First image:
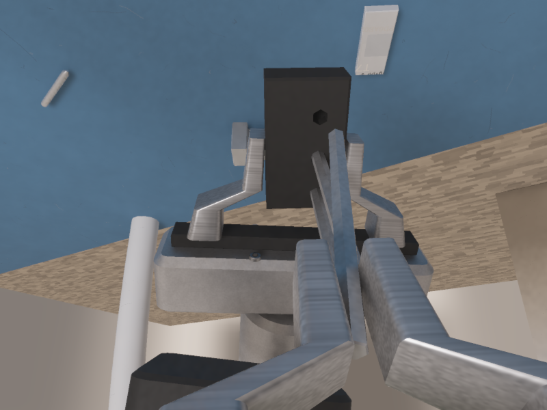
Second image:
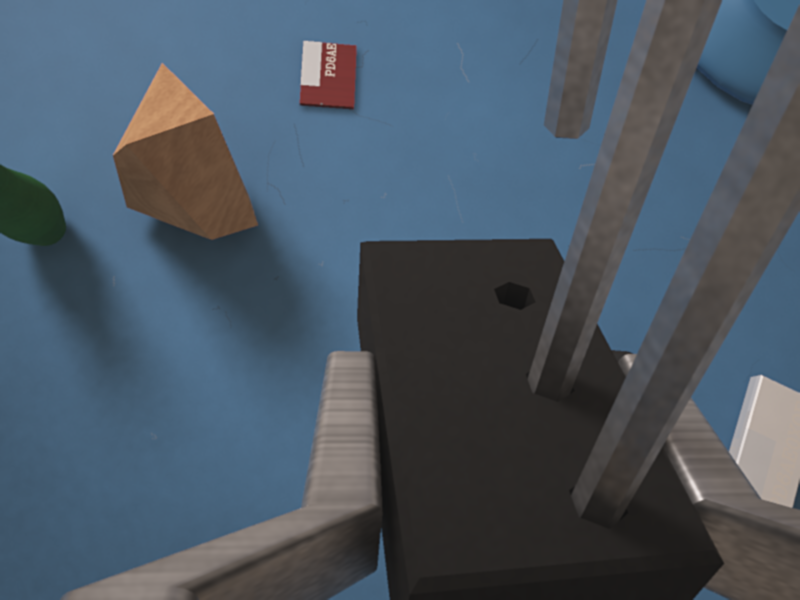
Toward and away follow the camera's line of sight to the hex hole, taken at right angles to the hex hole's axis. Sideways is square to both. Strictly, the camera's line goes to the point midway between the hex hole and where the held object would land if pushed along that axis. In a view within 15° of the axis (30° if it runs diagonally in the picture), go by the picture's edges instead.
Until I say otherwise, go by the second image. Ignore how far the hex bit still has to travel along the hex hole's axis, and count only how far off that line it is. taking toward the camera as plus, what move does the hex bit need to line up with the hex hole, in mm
+2.3 mm
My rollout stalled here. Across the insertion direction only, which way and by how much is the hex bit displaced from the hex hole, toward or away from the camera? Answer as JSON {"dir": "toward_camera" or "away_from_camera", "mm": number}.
{"dir": "away_from_camera", "mm": 2.3}
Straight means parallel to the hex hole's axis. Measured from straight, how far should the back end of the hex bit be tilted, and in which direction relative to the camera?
8°, away from the camera
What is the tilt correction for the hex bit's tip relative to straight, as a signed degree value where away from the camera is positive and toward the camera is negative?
-8°
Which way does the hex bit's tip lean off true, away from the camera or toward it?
Away
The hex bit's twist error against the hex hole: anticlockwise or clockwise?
The twist error is anticlockwise.
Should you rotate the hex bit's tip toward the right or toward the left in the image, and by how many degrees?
Toward the left, 4°
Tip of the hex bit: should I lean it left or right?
Left.
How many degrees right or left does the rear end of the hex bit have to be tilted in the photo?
4° right.
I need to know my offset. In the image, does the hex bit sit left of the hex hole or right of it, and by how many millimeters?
Right of it, 0.8 mm
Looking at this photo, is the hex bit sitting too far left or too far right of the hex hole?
It's sitting too far right.
